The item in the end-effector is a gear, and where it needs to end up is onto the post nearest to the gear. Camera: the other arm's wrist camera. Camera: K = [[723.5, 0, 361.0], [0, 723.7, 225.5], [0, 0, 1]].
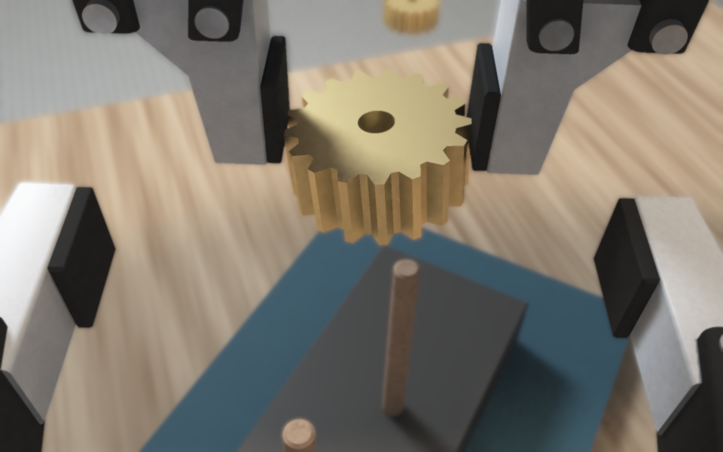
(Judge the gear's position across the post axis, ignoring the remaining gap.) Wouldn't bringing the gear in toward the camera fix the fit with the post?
No

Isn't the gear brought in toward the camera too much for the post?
Yes

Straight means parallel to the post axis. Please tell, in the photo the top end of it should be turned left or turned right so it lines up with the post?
right

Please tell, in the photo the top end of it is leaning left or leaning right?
left

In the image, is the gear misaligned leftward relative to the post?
Yes

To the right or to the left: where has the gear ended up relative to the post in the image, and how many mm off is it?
To the left, 6.7 mm
